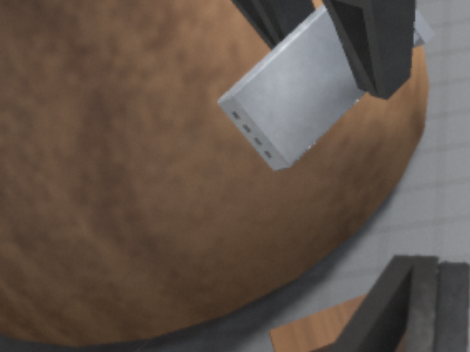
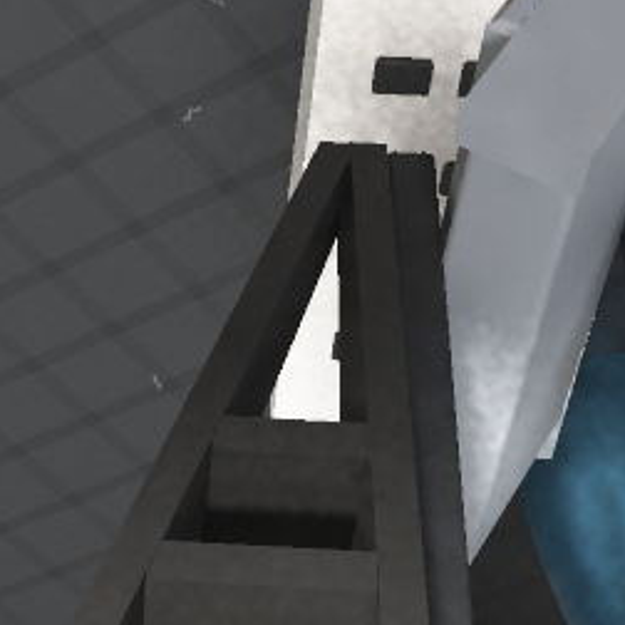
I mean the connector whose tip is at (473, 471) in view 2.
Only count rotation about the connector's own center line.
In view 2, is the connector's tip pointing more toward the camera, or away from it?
away
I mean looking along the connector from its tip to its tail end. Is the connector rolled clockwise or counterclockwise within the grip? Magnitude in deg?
30 degrees counterclockwise
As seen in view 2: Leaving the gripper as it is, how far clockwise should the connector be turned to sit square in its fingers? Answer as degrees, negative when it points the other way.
-30
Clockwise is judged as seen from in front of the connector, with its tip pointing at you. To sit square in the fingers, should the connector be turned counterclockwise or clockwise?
clockwise
